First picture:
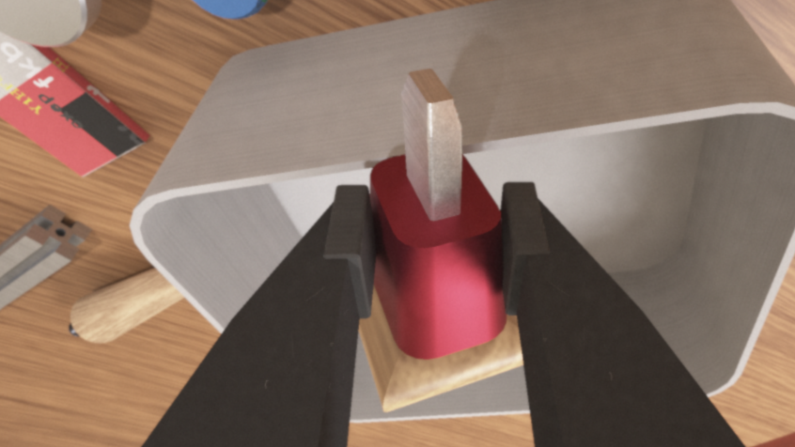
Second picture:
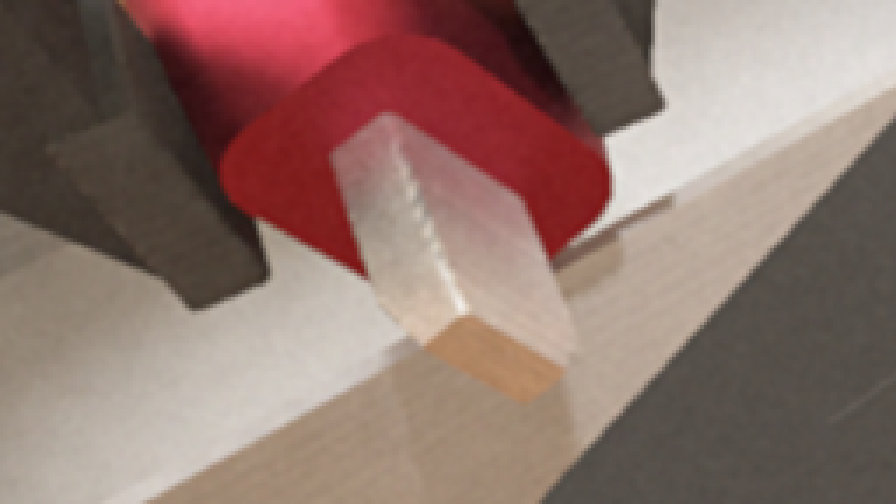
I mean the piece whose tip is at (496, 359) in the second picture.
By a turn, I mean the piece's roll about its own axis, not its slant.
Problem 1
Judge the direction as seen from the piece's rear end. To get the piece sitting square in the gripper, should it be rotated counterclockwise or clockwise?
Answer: Counterclockwise
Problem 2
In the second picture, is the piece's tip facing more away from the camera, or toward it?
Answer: Toward
